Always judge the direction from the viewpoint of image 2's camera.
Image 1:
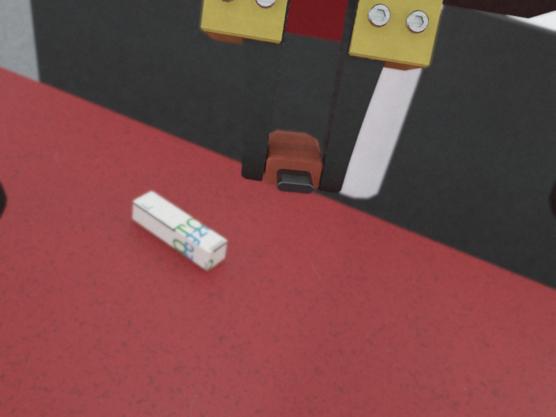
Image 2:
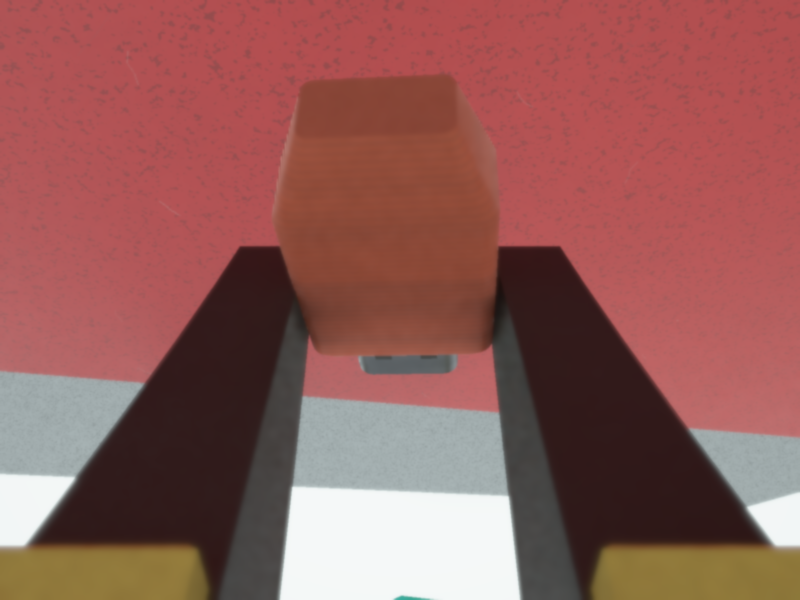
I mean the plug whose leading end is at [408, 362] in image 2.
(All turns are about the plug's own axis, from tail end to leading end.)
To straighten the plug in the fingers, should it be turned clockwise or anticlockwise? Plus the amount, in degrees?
1 degree anticlockwise
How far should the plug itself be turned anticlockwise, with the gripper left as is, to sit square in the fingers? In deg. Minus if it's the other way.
1
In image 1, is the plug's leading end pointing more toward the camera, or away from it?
Toward
